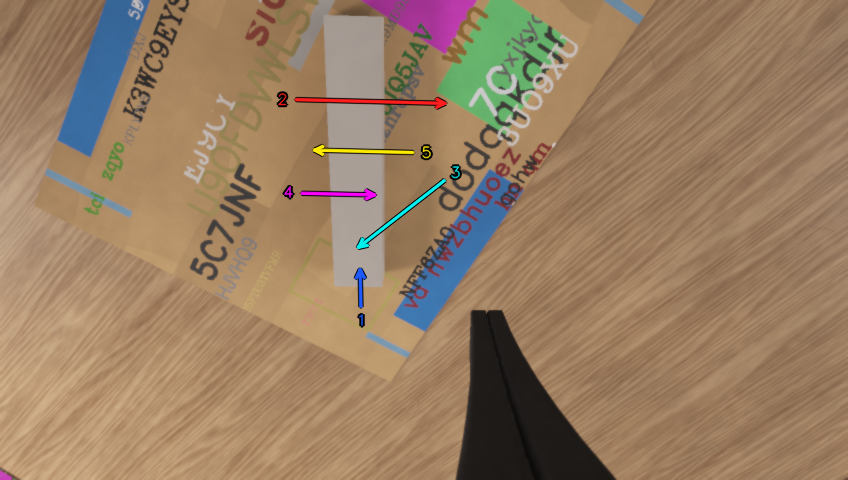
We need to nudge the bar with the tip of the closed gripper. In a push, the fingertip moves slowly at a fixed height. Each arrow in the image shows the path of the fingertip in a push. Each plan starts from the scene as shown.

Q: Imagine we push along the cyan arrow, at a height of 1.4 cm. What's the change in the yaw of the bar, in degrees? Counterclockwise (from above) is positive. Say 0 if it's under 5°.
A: -12

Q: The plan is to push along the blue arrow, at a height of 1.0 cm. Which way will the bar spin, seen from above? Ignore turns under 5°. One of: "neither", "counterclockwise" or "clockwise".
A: neither

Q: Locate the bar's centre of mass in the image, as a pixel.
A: [357, 159]
